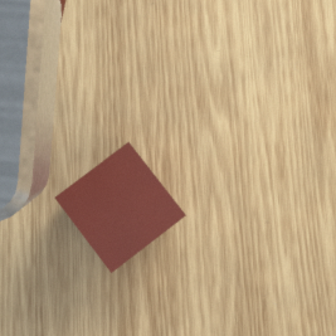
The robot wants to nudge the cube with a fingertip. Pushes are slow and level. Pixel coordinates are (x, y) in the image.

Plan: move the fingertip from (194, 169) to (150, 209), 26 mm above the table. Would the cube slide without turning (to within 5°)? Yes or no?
No
